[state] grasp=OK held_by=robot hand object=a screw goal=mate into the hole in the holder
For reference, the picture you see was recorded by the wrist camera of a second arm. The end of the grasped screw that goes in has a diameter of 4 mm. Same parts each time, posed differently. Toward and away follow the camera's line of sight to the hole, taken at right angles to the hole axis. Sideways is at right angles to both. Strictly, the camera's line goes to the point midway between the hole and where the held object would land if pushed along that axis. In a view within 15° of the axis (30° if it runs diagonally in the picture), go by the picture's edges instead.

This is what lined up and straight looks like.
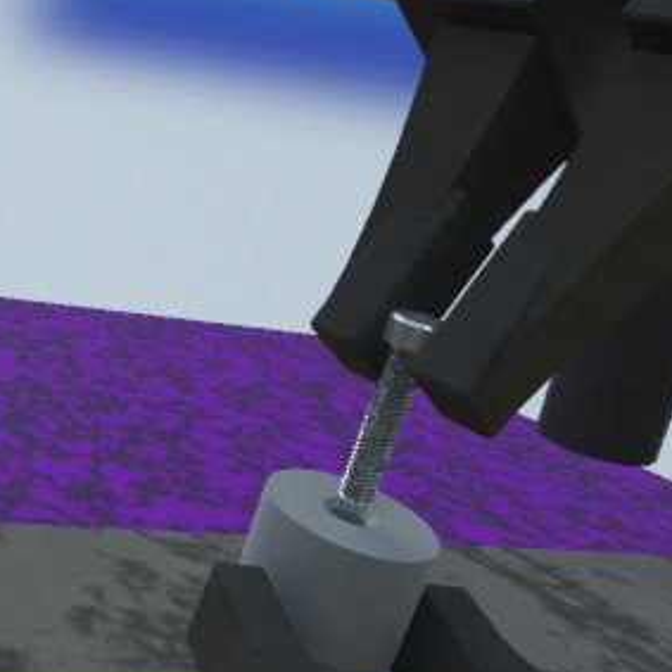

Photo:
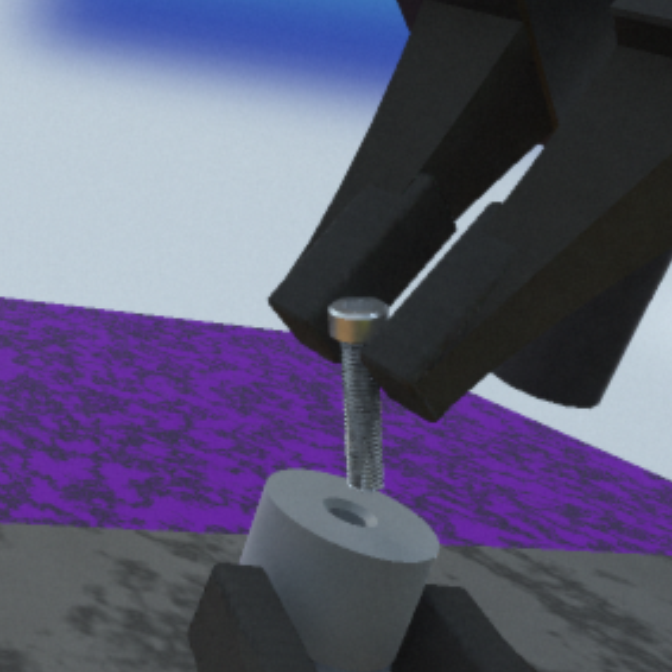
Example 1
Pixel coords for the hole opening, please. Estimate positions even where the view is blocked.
(349, 512)
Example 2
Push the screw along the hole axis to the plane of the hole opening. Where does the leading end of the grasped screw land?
(355, 510)
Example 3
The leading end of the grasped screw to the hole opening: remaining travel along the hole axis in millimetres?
4 mm

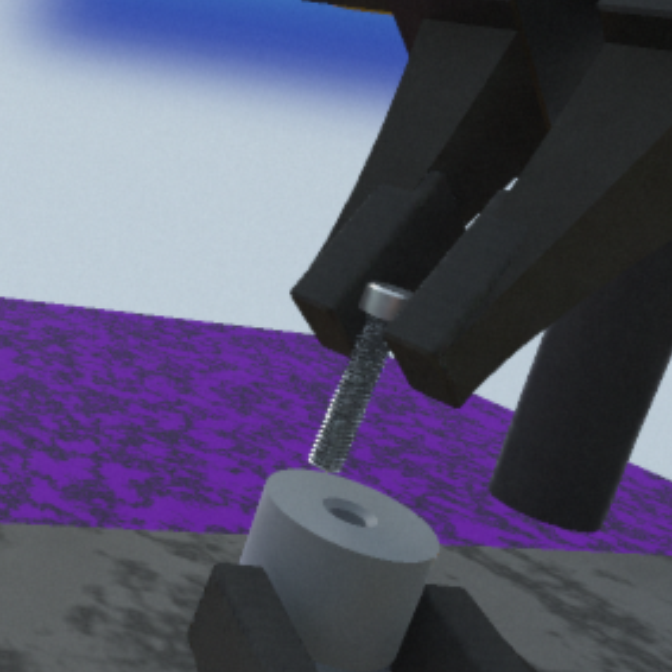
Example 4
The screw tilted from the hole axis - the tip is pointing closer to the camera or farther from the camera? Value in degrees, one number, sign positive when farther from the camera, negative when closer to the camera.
-4
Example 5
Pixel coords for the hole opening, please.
(349, 512)
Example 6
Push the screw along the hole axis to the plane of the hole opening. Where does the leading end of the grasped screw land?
(314, 491)
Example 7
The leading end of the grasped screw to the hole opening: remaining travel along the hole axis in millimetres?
4 mm

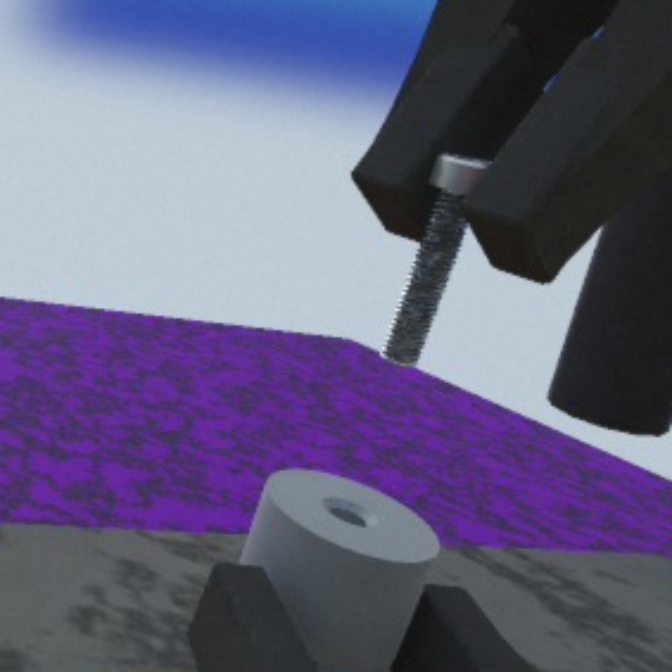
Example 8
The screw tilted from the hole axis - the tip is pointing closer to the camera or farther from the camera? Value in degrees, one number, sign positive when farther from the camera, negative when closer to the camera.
0
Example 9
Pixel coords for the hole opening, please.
(349, 512)
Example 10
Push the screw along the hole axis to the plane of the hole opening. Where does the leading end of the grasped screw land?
(341, 512)
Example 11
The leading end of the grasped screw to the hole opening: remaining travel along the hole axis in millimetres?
21 mm

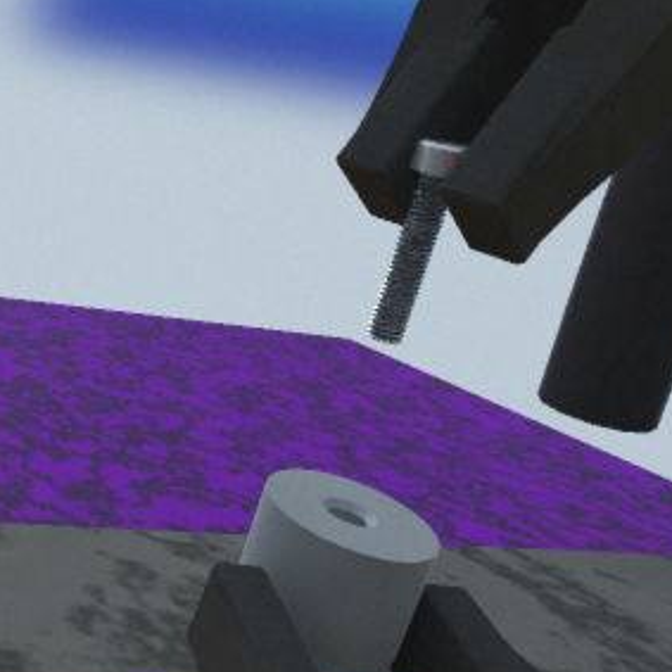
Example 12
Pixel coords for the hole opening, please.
(349, 512)
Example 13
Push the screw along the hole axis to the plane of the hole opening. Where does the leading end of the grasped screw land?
(327, 492)
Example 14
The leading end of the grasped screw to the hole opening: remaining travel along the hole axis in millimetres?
21 mm

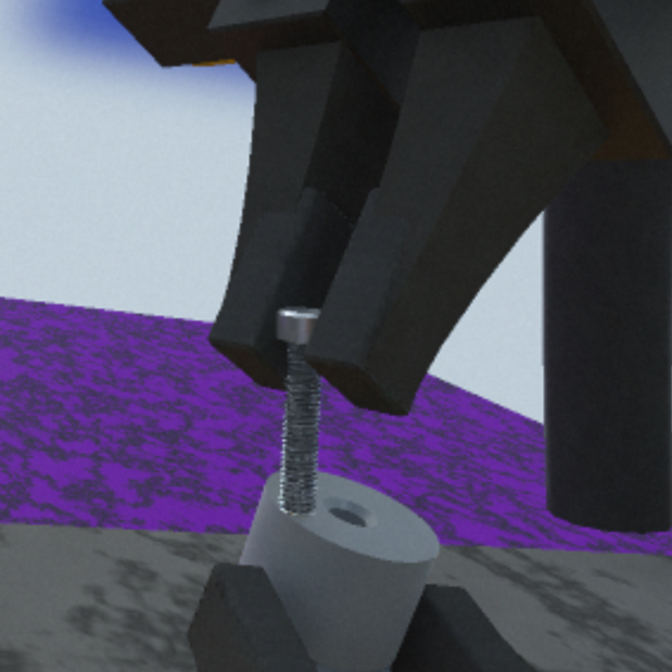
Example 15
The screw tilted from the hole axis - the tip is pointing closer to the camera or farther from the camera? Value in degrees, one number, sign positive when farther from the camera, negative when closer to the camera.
-7
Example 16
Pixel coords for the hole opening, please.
(349, 512)
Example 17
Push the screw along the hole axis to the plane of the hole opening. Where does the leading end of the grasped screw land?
(293, 520)
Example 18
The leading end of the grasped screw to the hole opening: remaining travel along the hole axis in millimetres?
1 mm
